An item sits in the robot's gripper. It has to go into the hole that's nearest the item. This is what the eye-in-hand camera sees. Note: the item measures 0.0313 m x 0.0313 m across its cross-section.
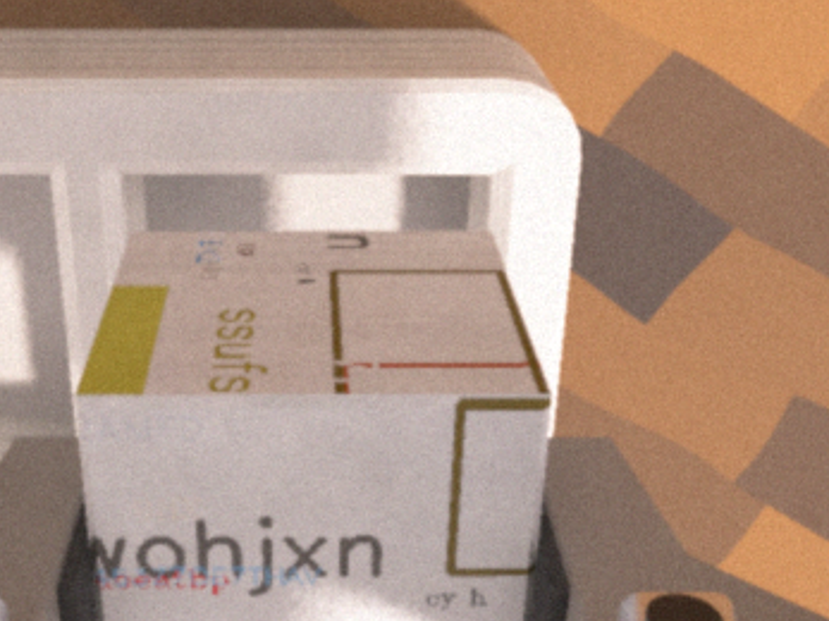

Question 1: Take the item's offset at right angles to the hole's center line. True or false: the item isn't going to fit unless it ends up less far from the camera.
False
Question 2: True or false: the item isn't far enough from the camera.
True
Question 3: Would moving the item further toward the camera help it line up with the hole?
No
